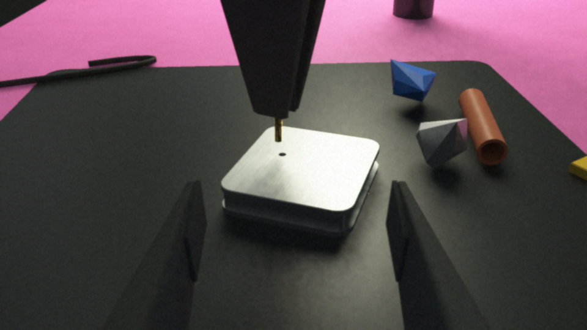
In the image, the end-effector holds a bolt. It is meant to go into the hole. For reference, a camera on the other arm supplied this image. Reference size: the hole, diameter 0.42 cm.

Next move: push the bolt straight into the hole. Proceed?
Not yet. Shift the bolt 2.0 mm to the right and 1.1 mm nearer to the camera. Then slide it straight in.
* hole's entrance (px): x=282, y=154
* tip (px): x=278, y=141
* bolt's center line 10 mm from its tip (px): x=278, y=123
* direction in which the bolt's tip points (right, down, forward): [-0.01, 0.87, 0.48]
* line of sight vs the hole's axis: 61°
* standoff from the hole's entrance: 7.4 mm
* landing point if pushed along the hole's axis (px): x=278, y=153
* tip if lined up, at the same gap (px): x=282, y=141
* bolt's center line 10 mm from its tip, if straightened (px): x=277, y=123
